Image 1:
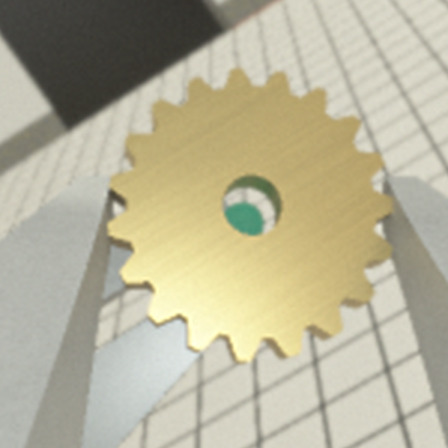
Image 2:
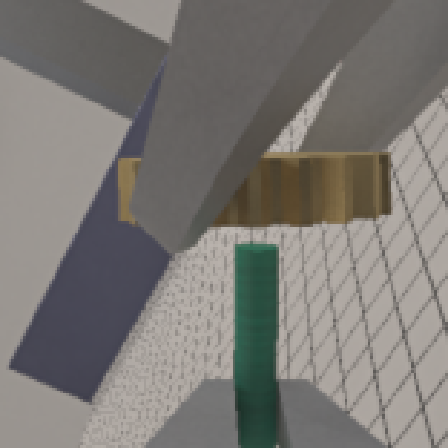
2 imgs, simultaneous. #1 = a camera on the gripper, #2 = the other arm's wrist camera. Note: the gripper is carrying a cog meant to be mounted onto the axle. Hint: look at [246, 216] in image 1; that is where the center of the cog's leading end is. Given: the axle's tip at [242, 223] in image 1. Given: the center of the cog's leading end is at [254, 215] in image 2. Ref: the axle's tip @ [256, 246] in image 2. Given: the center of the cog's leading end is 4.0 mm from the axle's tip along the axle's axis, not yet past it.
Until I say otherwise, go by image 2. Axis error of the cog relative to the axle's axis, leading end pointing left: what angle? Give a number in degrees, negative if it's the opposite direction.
-2
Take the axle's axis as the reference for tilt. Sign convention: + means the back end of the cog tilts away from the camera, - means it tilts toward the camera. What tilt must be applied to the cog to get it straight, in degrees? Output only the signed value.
-3
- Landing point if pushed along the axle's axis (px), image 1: [244, 220]
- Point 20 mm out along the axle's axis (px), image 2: [256, 90]
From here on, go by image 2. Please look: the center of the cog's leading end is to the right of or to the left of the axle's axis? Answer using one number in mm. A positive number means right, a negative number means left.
0
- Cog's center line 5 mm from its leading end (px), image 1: [250, 209]
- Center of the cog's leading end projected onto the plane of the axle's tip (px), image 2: [254, 246]
